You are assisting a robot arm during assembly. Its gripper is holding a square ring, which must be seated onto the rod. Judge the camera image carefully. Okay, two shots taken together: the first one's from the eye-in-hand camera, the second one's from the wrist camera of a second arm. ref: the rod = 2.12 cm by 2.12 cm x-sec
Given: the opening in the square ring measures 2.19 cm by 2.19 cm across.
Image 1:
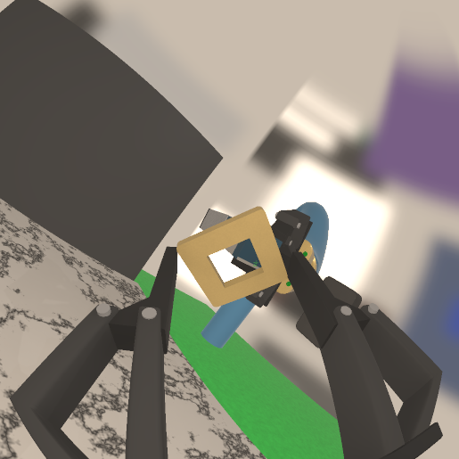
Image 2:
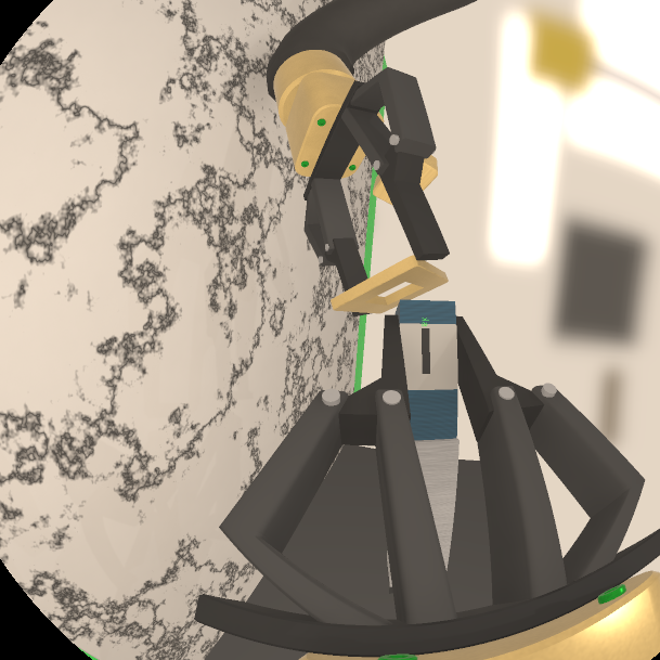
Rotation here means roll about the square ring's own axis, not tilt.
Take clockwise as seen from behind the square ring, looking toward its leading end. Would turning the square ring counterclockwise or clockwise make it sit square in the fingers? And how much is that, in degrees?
29.6° clockwise
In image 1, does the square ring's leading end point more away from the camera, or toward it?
away
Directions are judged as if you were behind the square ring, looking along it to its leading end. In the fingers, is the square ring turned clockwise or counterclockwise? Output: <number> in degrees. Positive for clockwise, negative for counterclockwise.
-29.6
